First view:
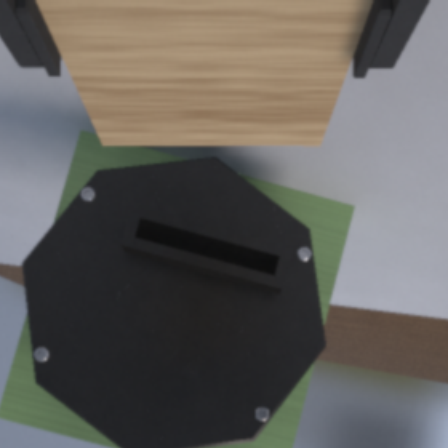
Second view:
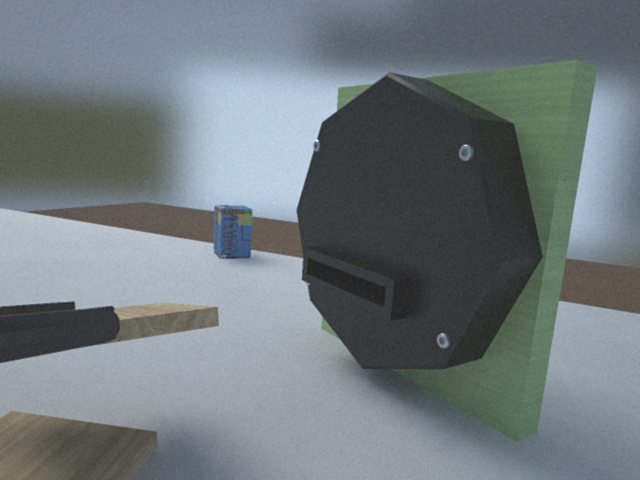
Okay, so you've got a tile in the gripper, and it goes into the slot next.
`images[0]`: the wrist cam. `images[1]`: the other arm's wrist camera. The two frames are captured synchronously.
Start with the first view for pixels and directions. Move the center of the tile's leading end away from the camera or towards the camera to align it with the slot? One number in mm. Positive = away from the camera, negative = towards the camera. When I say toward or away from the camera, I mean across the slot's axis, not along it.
-6

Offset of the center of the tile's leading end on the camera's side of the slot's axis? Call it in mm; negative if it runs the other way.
-6

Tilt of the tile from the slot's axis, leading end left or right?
Right

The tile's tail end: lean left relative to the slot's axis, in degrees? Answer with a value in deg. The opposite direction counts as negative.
2.1

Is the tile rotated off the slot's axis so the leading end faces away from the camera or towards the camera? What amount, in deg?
0.1 deg towards

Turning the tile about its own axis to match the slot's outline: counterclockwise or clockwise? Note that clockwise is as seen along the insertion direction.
Clockwise

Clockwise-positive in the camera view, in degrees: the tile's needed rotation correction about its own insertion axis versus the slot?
14.7°
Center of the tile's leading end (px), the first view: (211, 134)
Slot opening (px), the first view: (207, 246)
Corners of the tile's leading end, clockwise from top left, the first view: (103, 122), (320, 122), (320, 146), (102, 145)
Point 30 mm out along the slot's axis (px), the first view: (207, 217)
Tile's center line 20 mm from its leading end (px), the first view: (209, 82)
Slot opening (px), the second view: (342, 279)
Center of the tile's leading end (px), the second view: (186, 312)
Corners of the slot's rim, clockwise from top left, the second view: (307, 257), (385, 287), (384, 307), (306, 273)
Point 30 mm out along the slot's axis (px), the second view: (283, 286)
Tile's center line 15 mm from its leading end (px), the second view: (144, 318)
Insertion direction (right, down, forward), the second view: [0.82, -0.05, 0.57]
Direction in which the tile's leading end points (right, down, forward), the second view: [0.80, -0.05, 0.60]
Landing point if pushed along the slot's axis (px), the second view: (341, 292)
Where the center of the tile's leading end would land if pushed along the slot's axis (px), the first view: (209, 232)
